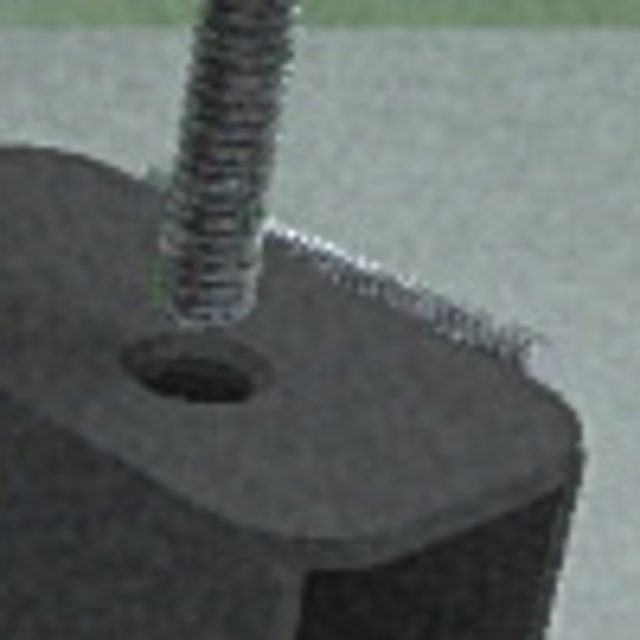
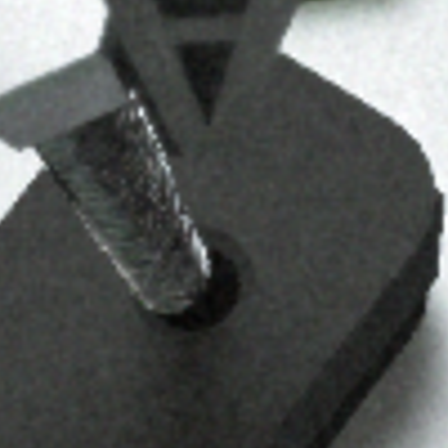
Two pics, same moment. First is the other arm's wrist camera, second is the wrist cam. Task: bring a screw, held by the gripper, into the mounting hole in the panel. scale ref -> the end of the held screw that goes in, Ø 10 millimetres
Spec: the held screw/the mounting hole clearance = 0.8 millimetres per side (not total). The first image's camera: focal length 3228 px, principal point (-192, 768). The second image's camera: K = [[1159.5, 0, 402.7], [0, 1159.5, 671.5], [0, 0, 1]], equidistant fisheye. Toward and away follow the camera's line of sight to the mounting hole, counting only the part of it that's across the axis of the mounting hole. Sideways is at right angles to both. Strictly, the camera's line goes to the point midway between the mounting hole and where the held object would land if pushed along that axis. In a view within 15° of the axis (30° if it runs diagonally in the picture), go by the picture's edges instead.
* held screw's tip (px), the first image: (201, 307)
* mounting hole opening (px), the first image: (198, 367)
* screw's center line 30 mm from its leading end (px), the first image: (247, 13)
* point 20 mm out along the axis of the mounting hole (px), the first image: (226, 177)
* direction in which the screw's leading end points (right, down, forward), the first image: [-0.08, 0.83, 0.56]
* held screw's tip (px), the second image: (171, 275)
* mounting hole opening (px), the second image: (193, 283)
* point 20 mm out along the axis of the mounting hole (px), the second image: (162, 226)
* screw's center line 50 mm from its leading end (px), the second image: (58, 76)
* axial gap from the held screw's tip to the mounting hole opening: 5.6 mm
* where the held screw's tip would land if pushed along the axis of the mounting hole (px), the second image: (179, 289)
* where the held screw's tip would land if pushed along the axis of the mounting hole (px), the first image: (193, 358)
